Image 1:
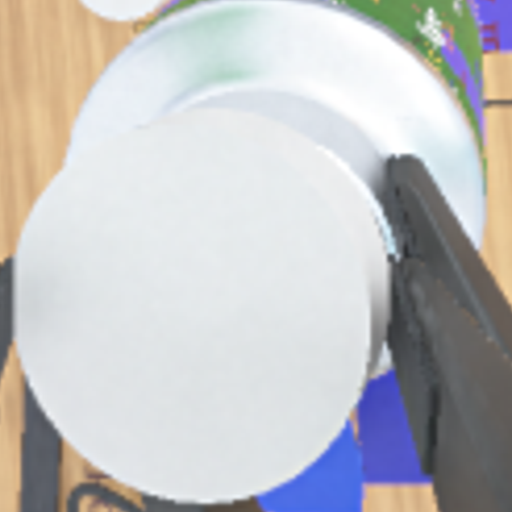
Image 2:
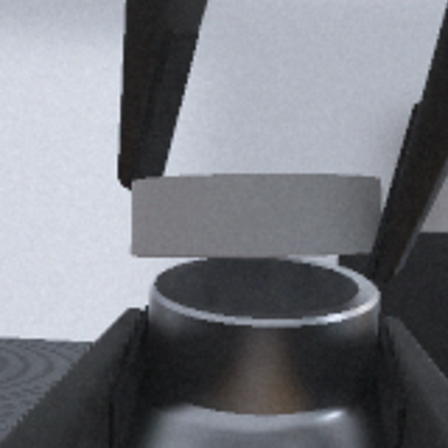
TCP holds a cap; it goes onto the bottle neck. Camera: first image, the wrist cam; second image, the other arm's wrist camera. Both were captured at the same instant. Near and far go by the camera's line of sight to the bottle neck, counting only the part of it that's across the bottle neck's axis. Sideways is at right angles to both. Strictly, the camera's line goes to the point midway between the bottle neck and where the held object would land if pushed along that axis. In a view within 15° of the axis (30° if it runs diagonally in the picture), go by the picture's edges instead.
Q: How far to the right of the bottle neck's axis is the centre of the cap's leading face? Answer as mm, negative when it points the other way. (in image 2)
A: -2
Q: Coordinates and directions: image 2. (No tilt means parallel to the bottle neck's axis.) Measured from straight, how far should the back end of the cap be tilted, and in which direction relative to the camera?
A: 12°, toward the camera
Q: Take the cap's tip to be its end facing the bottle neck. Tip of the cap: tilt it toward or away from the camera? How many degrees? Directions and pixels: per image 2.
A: Away, 12°
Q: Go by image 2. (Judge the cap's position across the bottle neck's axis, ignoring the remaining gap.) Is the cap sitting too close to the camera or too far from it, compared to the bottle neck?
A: Too far
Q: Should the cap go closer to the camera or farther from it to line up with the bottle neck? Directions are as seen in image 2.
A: Closer
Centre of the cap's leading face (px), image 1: [219, 282]
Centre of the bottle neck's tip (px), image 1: [243, 271]
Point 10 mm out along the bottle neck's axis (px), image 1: [228, 307]
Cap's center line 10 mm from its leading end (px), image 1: [193, 305]
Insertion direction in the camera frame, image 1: [0.11, -0.22, 0.97]
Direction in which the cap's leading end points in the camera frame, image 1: [0.23, -0.03, 0.97]
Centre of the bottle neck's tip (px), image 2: [266, 283]
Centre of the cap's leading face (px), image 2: [258, 252]
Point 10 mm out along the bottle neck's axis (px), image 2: [269, 230]
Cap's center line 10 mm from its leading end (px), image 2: [258, 199]
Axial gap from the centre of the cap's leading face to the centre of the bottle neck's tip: 5 mm
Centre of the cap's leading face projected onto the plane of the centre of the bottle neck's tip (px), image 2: [257, 280]
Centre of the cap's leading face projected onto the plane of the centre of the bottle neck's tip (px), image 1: [227, 264]
